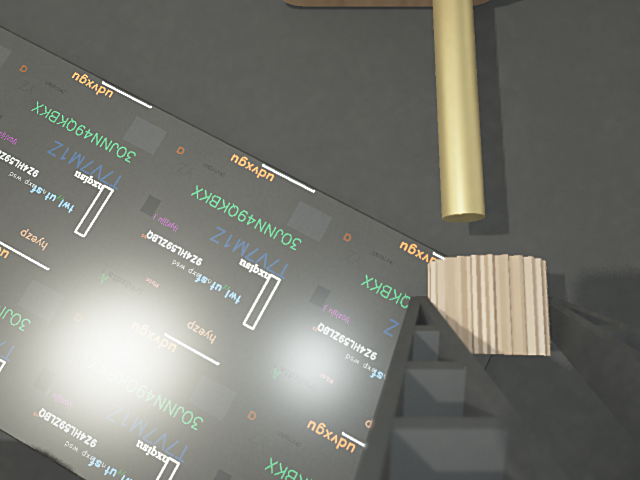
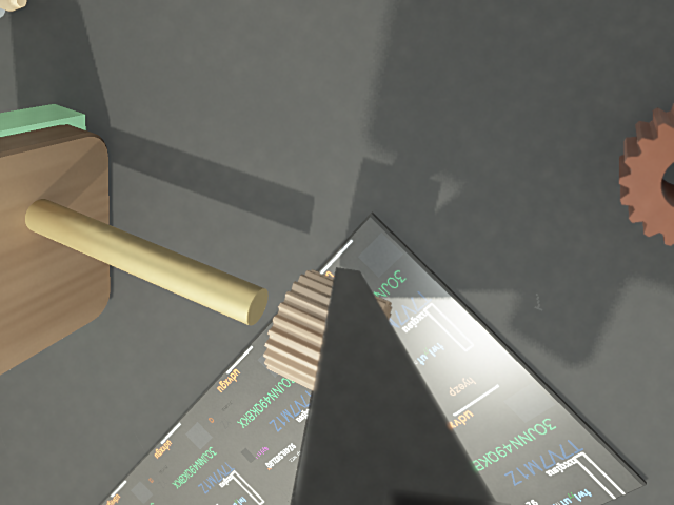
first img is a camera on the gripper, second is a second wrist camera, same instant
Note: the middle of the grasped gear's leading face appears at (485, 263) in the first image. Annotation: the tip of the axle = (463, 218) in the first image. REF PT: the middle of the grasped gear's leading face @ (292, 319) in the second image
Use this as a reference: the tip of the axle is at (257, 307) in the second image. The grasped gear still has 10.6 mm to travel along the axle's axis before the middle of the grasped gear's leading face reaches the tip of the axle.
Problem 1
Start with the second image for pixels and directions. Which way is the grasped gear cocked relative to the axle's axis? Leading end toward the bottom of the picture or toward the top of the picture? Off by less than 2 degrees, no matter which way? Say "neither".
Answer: neither
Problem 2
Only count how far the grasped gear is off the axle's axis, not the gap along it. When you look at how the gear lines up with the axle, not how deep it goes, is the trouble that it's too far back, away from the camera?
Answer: No
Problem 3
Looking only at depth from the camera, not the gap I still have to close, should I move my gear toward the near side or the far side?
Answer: Toward the far side.
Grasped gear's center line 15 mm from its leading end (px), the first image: (487, 337)
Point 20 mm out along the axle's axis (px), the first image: (468, 311)
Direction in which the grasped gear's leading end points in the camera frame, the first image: [0.03, -0.98, 0.19]
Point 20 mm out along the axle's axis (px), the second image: (336, 340)
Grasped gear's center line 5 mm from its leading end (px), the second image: (313, 328)
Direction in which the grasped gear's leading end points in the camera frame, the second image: [-0.89, -0.36, 0.29]
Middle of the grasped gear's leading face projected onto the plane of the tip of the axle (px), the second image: (251, 302)
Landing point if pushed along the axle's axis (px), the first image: (482, 214)
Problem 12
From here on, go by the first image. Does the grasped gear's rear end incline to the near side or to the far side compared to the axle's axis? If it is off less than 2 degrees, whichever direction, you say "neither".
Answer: neither
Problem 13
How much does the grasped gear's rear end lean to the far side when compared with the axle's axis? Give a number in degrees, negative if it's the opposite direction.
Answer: 0
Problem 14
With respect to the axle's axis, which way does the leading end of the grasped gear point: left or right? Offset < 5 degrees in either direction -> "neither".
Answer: neither
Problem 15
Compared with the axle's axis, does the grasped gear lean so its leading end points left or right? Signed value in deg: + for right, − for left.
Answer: +1
